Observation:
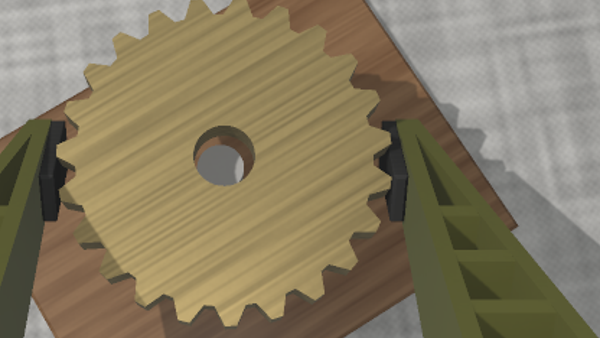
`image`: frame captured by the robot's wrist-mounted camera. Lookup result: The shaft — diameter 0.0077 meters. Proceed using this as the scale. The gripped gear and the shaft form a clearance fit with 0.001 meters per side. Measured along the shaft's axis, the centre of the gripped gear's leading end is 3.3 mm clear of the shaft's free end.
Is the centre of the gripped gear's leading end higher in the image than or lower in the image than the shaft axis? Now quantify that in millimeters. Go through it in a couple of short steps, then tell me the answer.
Leading end at (224, 164), shaft at (220, 167)
Gap along the axis ≈ 3.3 mm
Pushed straight on, it lands at (224, 169)
Its miss has a component of 1.4 px toward the bottom of the picture
Scale that way ≈ 5.99 px/mm
Offset = 1.4 / 5.99 = 0.2 mm
So: 0.2 mm lower
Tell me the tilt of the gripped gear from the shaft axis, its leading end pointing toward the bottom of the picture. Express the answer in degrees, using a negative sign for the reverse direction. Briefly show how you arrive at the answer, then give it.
Leading end at (224, 164)
10 mm back along its center line: (224, 151)
If it were straight, that would be at (224, 151)
The difference has a component of 0.0 px toward the top of the picture
At about 6.39 px/mm, that's 0.0 / 6.39 = 0.0 mm
Its tail end leans asin(0.0 / 10) = 0° that way
So: 0
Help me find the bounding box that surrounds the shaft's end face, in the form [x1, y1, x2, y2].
[197, 145, 243, 190]
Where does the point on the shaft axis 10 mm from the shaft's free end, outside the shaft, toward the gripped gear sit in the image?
(220, 154)
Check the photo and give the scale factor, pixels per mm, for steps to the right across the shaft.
6.1
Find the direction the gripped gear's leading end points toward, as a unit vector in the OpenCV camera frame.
[0.00, 0.26, 0.97]
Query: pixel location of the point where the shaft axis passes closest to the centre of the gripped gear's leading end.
(220, 163)
